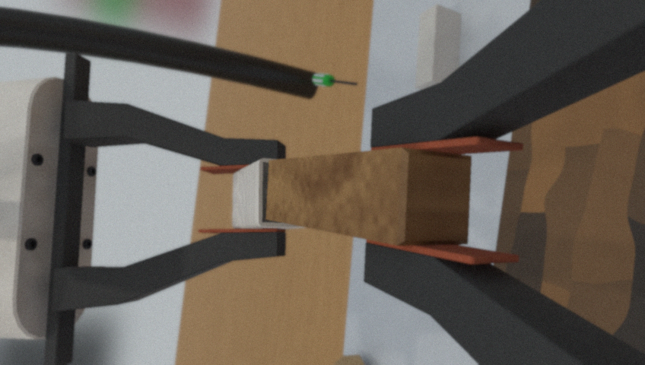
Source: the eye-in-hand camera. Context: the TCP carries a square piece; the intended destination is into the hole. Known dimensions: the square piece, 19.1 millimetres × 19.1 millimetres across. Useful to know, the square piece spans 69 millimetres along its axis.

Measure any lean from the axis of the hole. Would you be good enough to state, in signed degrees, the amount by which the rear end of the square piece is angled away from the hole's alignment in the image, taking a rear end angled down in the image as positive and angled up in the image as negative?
+8°

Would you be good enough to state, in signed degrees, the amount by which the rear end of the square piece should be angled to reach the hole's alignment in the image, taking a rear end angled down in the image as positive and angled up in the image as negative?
-8°

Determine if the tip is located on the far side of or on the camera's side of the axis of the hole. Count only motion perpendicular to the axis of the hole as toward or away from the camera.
Camera's side

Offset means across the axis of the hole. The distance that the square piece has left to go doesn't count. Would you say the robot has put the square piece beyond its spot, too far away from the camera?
No

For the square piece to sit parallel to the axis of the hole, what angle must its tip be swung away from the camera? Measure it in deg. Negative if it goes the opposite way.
1

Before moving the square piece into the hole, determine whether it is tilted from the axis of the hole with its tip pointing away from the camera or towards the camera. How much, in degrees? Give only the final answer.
1° towards
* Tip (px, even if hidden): (292, 191)
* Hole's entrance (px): (290, 193)
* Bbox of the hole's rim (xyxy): [262, 161, 317, 223]
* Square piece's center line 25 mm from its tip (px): (330, 192)
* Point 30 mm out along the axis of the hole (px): (330, 182)
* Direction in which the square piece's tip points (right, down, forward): [-0.49, -0.01, 0.87]
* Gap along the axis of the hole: 6.4 mm
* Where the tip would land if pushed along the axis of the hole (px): (285, 192)
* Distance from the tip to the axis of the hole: 1.8 mm
